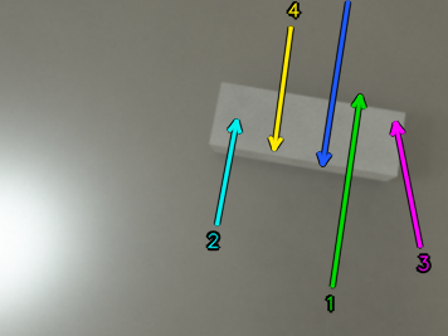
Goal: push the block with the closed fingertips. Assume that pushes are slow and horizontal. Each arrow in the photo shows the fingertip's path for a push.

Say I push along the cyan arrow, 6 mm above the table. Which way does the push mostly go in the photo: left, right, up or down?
up

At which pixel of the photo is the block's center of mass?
(306, 133)

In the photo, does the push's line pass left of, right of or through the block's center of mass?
Left of it

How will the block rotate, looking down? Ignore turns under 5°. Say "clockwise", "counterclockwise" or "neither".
clockwise
